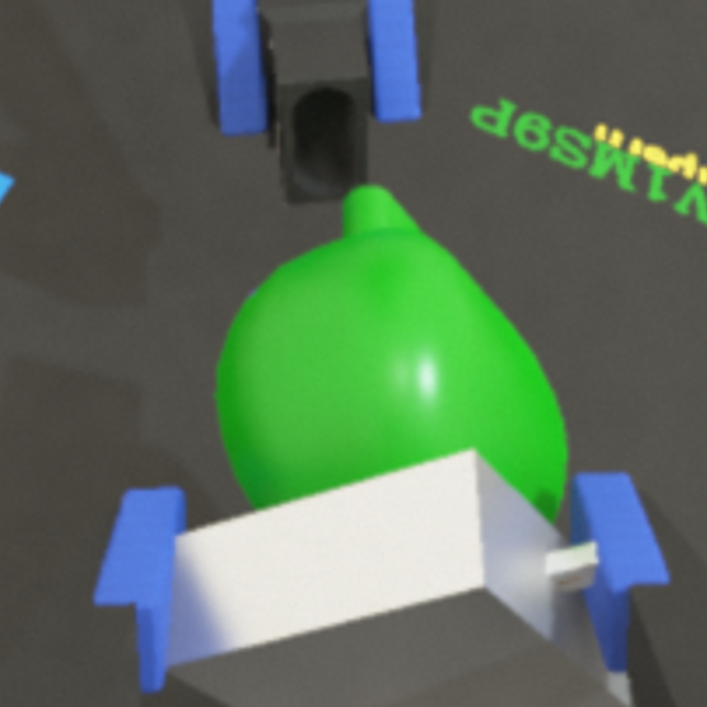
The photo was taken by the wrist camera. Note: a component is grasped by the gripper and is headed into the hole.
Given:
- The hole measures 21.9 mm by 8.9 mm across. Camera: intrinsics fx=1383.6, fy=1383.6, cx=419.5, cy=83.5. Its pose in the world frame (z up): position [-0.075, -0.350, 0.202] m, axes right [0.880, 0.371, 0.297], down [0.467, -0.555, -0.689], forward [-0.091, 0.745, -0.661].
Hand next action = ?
Swing the component's rear end 6.2° right, pivoting on its tip. Turn it 29.1° clockwise, as seen from its rear end. Move the component 7 mm left and 2 mm farther from the camera. Then guide it straight in.
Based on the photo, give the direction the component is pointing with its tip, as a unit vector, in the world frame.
[-0.44, 0.90, 0.03]
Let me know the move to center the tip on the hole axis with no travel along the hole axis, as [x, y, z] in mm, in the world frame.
[-5.1, -3.2, -4.0]
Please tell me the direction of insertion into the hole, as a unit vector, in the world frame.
[-0.52, 0.86, -0.03]
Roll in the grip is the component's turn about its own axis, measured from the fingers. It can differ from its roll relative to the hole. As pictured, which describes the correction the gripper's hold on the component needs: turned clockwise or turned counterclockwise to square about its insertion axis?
It needs to be turned clockwise.
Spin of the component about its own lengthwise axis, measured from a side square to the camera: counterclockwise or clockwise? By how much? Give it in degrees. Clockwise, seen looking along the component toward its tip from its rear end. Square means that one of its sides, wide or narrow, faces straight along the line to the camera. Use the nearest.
counterclockwise, 27.1°
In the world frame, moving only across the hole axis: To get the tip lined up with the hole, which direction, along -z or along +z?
-z
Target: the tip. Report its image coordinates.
(391, 226)
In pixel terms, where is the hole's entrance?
(325, 143)
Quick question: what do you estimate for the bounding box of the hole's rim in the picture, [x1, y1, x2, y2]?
[292, 88, 357, 195]
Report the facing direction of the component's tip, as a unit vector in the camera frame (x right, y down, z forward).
[-0.04, -0.72, 0.69]
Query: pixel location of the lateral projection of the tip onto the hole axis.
(339, 242)
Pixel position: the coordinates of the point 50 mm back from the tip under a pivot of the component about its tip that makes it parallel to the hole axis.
(454, 591)
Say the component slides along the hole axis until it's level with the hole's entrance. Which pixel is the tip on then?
(374, 128)
